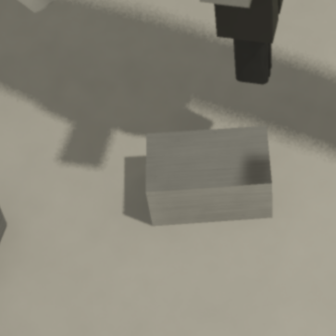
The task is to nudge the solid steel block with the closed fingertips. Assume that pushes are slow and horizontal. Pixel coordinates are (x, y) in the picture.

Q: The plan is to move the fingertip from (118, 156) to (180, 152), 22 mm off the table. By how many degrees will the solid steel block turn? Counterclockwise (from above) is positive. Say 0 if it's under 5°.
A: -19
